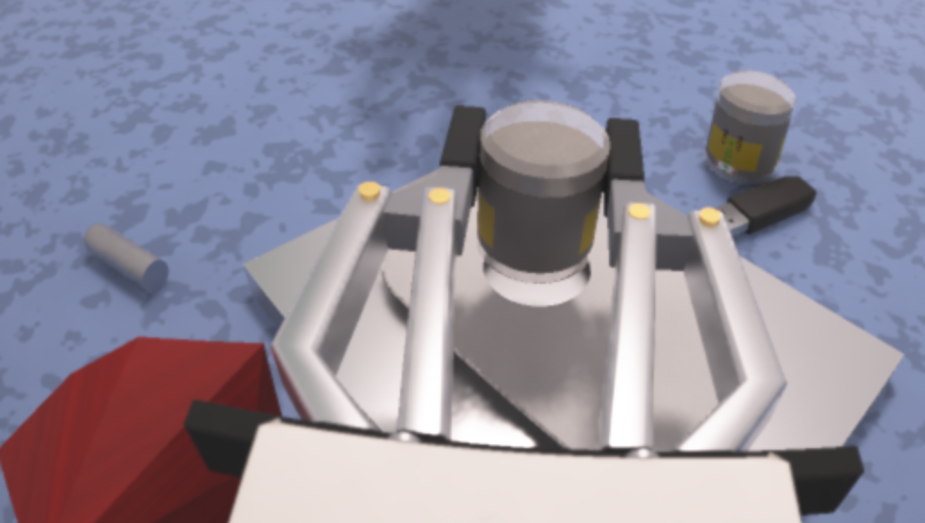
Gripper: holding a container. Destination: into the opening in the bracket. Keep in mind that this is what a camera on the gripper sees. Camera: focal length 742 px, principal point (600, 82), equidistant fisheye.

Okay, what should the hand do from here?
Move the container 1.2 mm to the right and 12.7 mm further from the camera. Then slide it straight in.
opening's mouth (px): (537, 265)
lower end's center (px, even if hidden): (534, 247)
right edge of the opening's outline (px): (591, 269)
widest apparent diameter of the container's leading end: 100 px
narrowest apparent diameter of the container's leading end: 68 px
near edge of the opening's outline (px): (534, 305)
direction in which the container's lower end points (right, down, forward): [-0.13, 0.85, 0.50]
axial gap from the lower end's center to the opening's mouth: 19.5 mm
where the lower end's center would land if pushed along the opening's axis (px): (530, 297)
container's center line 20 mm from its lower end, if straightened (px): (538, 188)
